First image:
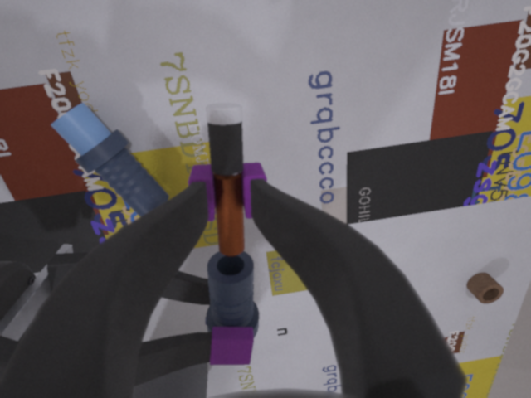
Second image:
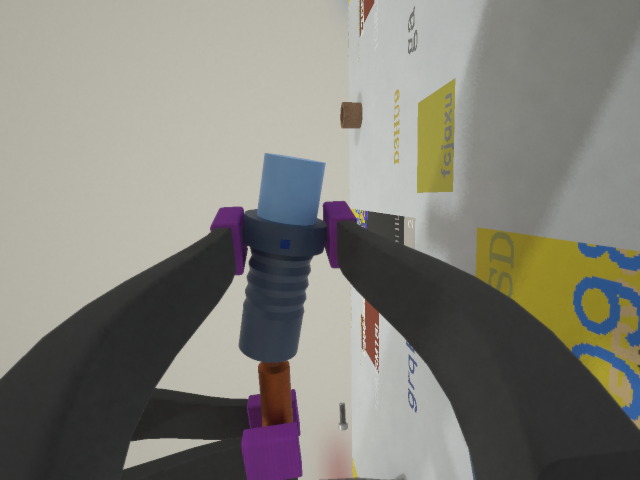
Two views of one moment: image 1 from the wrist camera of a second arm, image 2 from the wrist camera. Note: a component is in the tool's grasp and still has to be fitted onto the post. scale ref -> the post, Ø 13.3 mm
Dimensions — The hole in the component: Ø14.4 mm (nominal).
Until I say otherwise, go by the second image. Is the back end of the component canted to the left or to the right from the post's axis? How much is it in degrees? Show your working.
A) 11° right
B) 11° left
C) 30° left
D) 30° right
Leading end at (268, 346)
50 mm back along its center line: (285, 229)
If it were straight, that would be at (259, 228)
The difference has a component of 25.3 px to the right
At about 2.63 px/mm, that's 25.3 / 2.63 = 9.6 mm
Its back end leans asin(9.6 / 50) = 11° that way, so its leading end points to the left
=> A
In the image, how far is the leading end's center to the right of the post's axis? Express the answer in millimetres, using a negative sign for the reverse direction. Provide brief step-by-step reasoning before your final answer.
Leading end at (268, 346), post at (273, 361)
Gap along the axis ≈ 7.3 mm
Pushed straight on, it lands at (269, 362)
Its miss has a component of 4.1 px to the left
Scale that way ≈ 2.42 px/mm
Offset = 4.1 / 2.42 = 1.7 mm
=> -1.7
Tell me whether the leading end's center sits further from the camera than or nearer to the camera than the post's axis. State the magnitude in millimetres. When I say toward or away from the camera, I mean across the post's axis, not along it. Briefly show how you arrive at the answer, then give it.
The second image: leading end at (268, 346), post at (273, 361)
The first image: leading end at (230, 264), post at (231, 251)
Let g be the gap along the axis, d the offset away from the second image's camera, and s the offset to the right in the second image
s ≈ -1.7 mm
In the second image it looks 5.8 mm out along the axis: 0.86 g + 0.51 d = 5.8
In the first image it looks -1.1 mm across the axis (right is positive): 1.0 d + 0.07 s = -1.1
Solving: g = 7.3 mm, d = -1.0 mm
=> nearer, 1.0 mm
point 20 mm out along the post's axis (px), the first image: (233, 281)
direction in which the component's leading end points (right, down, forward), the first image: [0.04, -0.80, -0.60]
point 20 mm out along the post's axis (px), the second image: (270, 316)
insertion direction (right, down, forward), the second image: [0.04, 0.97, 0.23]
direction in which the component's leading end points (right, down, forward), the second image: [-0.16, 0.96, 0.22]
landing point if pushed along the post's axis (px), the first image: (229, 253)
